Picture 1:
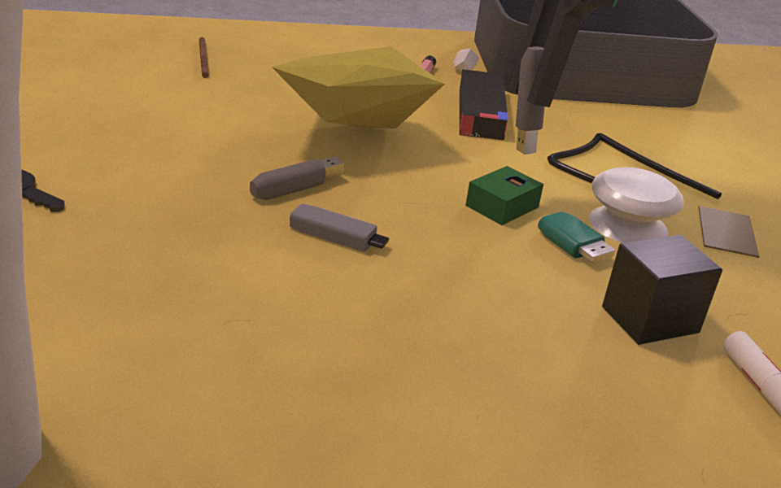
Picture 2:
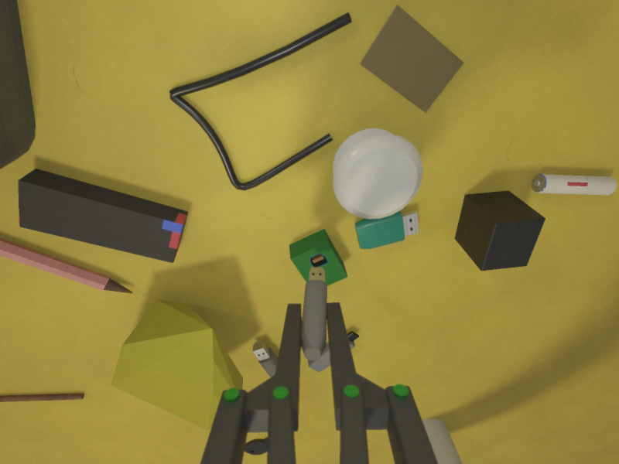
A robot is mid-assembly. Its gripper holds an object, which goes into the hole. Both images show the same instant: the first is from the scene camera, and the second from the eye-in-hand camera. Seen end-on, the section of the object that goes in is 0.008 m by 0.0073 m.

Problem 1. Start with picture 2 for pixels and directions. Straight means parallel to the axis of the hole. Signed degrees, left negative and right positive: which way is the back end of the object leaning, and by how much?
-9.2°

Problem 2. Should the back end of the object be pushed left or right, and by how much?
Right, 9.2°

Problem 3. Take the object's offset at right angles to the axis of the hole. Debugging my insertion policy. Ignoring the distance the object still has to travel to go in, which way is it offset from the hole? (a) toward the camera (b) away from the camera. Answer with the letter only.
a

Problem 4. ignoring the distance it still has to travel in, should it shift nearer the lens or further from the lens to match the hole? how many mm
further from the lens, 4.2 mm

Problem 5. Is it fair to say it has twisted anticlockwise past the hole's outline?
No

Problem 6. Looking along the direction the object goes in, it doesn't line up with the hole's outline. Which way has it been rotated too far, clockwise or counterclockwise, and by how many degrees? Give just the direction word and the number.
clockwise 25.0

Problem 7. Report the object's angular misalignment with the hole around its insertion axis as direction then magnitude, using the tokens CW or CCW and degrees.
CW 25.0

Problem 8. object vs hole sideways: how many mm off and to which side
1.8 mm, left

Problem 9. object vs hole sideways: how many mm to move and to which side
1.8 mm, right
